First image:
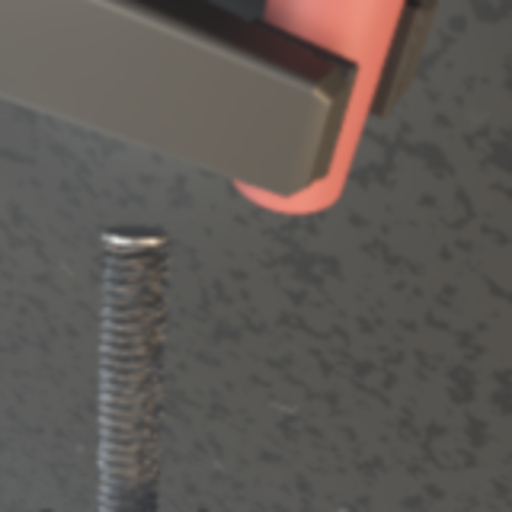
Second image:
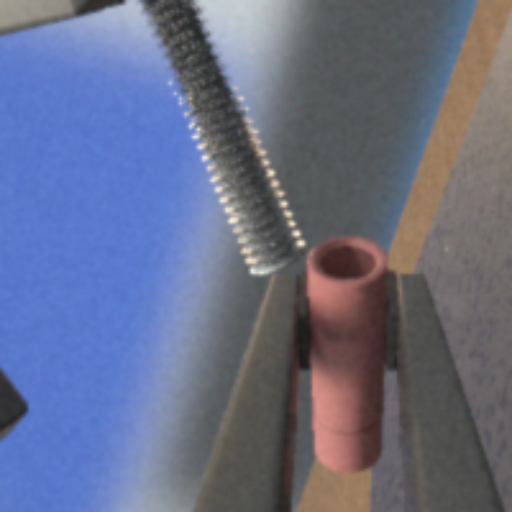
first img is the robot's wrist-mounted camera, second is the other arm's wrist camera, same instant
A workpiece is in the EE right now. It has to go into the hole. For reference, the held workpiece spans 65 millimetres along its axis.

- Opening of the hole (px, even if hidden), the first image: (285, 177)
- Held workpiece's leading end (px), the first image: (136, 231)
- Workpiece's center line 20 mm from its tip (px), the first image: (131, 366)
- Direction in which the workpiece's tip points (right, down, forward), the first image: [0.03, -0.91, -0.41]
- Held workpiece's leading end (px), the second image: (279, 262)
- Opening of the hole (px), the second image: (348, 258)
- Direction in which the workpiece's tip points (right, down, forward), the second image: [0.36, 0.90, 0.26]
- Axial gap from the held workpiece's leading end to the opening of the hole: 10.9 mm
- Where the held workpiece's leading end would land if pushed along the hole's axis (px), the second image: (282, 311)
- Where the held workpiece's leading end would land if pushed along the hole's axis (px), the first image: (145, 168)
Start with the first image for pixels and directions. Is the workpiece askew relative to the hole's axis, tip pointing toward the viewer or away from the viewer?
Away
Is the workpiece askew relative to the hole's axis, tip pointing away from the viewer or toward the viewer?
Away
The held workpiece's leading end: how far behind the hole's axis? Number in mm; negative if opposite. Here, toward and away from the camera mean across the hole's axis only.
-4.1
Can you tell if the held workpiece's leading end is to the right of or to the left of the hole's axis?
Left
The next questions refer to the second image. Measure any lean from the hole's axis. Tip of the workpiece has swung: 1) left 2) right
2
